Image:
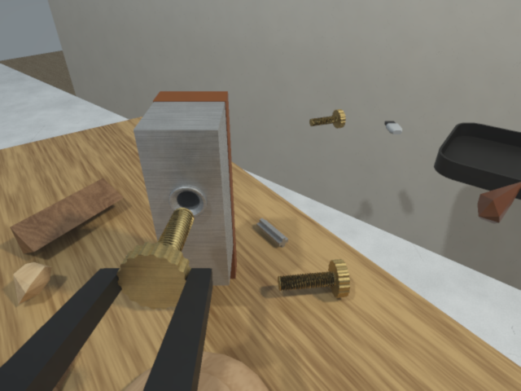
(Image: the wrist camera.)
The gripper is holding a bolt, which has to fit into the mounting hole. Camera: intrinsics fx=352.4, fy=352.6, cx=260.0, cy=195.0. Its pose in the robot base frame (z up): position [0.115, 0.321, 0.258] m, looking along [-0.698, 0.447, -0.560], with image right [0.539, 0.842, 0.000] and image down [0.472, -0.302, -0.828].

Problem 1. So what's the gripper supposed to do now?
Tilt the bolt's back end 5° to the right and 5° away from the viewer, pivoting on its tip. Then slide it straight in.

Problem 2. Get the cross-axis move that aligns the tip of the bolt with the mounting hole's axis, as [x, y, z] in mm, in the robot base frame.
[0.0, 0.0, 0.0]

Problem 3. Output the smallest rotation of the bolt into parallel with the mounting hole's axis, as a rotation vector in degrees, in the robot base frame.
[3, 5, 3]
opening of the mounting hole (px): [187, 203]
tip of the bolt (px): [183, 216]
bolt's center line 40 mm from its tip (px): [155, 277]
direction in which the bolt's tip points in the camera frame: [0.05, -0.46, 0.88]
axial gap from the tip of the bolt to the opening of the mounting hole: 10 mm
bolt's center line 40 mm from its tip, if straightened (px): [162, 287]
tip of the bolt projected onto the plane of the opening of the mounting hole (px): [187, 203]
